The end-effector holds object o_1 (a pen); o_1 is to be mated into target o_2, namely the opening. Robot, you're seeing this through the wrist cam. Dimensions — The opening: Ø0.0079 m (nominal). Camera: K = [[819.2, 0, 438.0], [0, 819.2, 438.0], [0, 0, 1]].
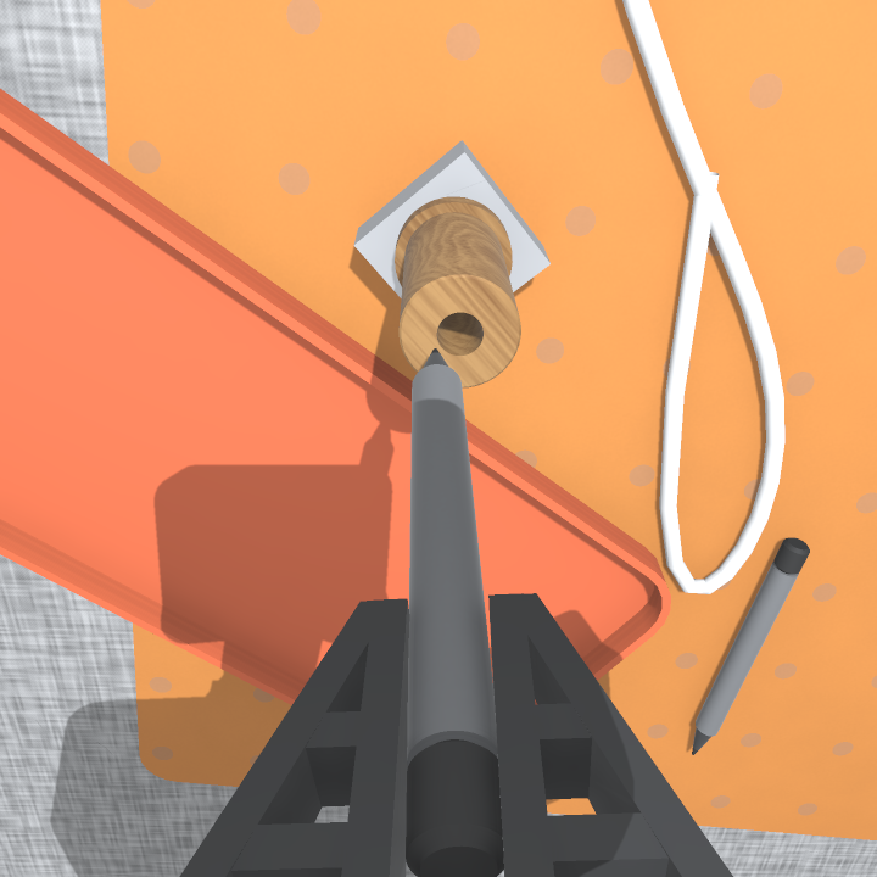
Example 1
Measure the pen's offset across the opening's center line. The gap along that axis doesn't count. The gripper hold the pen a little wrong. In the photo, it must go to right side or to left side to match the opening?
Right side

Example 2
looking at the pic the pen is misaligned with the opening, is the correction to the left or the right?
to the right

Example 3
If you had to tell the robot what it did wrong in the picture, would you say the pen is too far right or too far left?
I'd say it's too far left.
